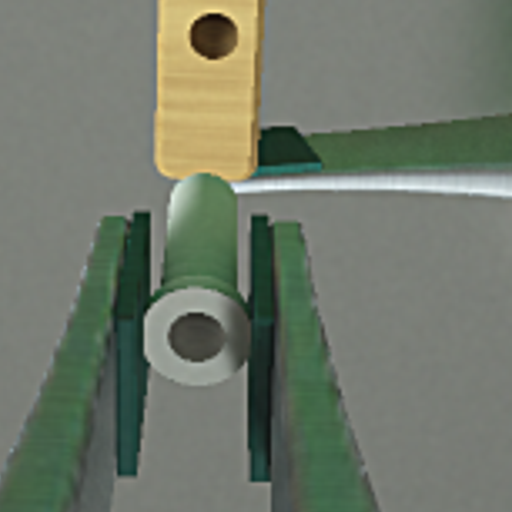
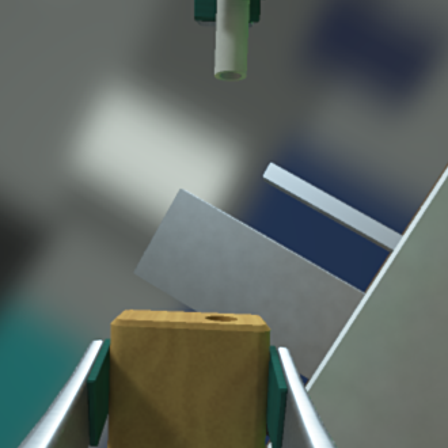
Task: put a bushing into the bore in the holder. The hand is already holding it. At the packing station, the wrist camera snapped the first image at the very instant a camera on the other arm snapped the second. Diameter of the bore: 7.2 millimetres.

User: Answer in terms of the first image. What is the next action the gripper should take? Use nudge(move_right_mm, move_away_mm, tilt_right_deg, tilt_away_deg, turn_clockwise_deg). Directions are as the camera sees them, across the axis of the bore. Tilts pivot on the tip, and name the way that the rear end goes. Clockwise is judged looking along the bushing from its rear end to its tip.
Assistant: nudge(0.1, -0.1, 0, 0, 0)
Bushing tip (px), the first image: [203, 203]
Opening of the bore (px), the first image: [213, 36]
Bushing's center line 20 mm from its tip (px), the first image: [198, 312]
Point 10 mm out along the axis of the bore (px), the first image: [212, 60]
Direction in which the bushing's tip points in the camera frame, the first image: [0.04, -0.30, 0.95]
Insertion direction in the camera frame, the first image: [0.04, -0.30, 0.95]
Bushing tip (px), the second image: [230, 76]
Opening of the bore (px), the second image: [221, 318]
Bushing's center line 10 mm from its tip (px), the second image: [232, 28]
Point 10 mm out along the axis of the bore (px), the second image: [223, 272]
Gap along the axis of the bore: 52.1 mm
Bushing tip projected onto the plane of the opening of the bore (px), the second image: [220, 318]
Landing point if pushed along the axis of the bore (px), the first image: [212, 36]
